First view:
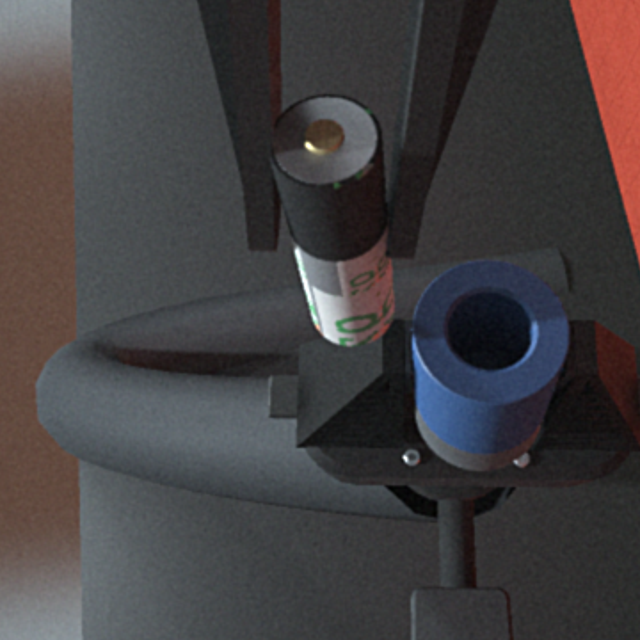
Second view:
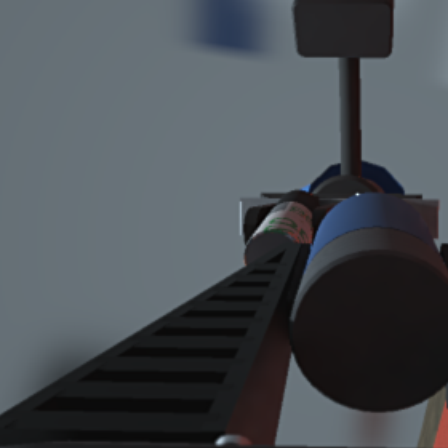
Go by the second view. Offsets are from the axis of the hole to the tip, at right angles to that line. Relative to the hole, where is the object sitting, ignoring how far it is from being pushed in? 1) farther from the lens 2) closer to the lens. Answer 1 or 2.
1

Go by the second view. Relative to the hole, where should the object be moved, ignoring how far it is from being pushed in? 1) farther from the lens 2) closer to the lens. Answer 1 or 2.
2

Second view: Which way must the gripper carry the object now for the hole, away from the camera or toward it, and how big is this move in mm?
Toward the camera, 11.0 mm.

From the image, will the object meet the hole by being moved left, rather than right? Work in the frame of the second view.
No

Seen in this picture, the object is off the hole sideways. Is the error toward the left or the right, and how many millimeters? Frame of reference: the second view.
Toward the left, 28.4 mm
